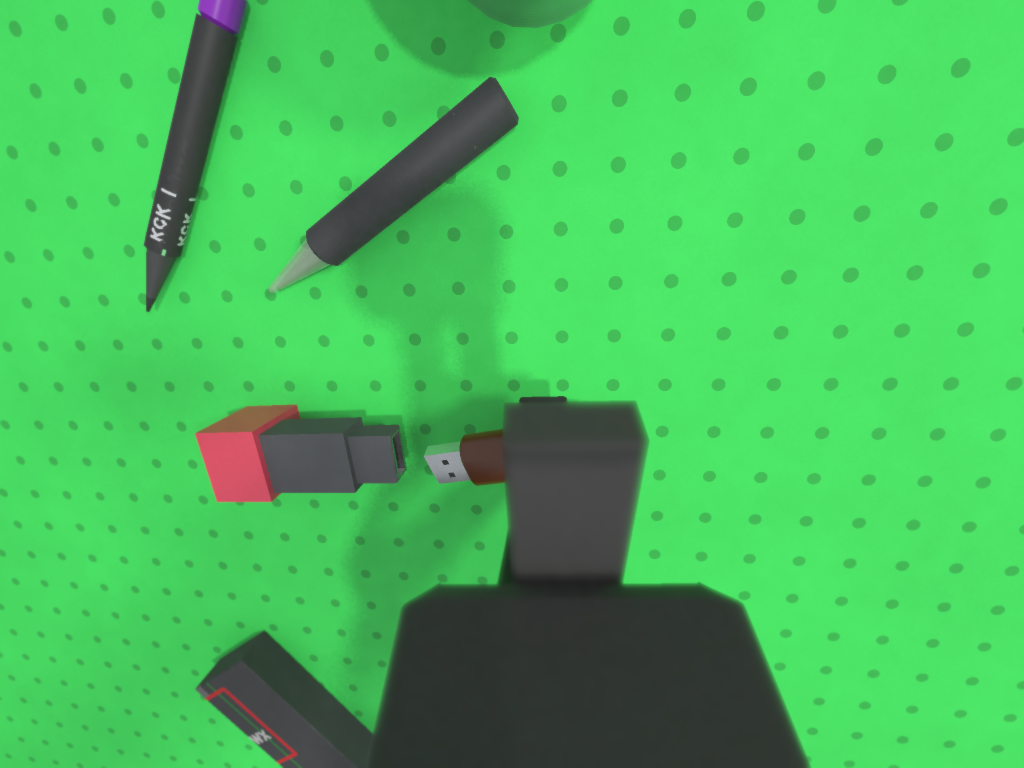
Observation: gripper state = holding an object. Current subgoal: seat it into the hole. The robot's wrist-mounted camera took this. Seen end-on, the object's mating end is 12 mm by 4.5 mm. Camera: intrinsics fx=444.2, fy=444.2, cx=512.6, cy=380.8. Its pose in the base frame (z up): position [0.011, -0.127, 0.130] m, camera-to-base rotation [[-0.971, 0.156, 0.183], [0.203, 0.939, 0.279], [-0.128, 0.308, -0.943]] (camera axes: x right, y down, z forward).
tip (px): (433, 465)
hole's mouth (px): (398, 453)
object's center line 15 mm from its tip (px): (479, 459)
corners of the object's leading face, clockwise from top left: (427, 445), (442, 473), (438, 484), (423, 456)
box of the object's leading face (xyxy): [423, 445, 442, 484]
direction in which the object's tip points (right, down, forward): [-0.95, 0.16, 0.26]
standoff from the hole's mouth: 10.7 mm
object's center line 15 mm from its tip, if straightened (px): (482, 464)
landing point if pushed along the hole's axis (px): (399, 465)
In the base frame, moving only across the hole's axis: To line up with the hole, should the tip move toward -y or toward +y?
-y
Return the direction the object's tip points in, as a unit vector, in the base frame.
[1.00, 0.03, -0.08]
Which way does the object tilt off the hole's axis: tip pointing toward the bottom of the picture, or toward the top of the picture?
down
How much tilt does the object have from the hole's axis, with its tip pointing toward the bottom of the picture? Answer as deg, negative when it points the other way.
6
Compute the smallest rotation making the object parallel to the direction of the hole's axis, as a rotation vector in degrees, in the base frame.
[-1, -4, -9]
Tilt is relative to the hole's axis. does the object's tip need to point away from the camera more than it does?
no
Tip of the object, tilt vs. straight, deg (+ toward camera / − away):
-8°
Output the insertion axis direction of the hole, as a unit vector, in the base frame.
[0.99, -0.12, 0.00]
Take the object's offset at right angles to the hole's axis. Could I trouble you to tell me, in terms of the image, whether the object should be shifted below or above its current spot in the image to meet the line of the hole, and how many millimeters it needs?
Above, 3.6 mm
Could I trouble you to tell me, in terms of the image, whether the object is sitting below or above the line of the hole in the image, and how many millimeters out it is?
Below, 3.6 mm
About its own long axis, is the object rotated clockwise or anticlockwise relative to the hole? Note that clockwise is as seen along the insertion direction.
anticlockwise
